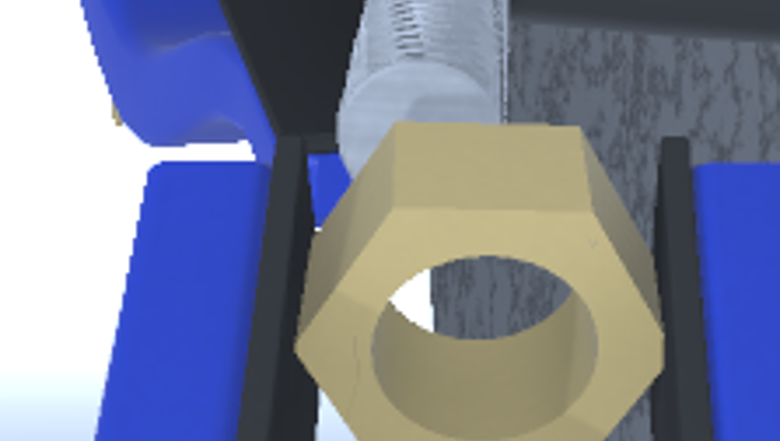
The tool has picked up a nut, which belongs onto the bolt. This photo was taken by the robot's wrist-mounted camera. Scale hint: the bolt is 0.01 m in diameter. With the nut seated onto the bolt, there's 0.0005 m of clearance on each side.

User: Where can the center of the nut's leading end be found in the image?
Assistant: (479, 254)
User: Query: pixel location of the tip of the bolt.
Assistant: (420, 139)
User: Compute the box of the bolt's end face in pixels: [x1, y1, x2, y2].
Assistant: [337, 62, 502, 213]
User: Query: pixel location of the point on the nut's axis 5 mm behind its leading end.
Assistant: (482, 309)
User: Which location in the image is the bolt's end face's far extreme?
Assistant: (413, 213)
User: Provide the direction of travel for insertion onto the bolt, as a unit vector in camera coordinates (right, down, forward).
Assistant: [0.00, -0.37, 0.93]
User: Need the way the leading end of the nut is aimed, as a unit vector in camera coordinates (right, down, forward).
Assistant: [-0.06, -0.47, 0.88]
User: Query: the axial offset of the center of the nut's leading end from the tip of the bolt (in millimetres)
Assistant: 12 mm
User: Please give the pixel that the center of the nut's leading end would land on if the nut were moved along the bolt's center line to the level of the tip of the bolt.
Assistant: (484, 162)
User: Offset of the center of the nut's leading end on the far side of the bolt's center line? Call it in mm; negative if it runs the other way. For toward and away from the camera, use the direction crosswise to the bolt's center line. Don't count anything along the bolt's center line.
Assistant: 1
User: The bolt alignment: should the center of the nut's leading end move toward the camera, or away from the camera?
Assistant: toward
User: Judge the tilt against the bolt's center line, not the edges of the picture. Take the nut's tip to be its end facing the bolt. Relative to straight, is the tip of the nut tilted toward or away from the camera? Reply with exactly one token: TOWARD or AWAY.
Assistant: TOWARD
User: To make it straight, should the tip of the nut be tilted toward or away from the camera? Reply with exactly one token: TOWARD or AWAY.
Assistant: AWAY
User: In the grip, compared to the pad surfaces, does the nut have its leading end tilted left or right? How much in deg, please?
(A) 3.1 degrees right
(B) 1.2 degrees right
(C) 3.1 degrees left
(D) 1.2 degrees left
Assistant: C
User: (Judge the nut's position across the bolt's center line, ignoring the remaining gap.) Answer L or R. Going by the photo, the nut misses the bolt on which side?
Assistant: R
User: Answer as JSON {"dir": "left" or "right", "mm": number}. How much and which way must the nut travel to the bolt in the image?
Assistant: {"dir": "left", "mm": 4}
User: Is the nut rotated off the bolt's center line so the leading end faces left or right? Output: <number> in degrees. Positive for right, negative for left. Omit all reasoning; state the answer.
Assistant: -3.6
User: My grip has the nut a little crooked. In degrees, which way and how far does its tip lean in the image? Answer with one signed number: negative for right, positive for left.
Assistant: 3.6°
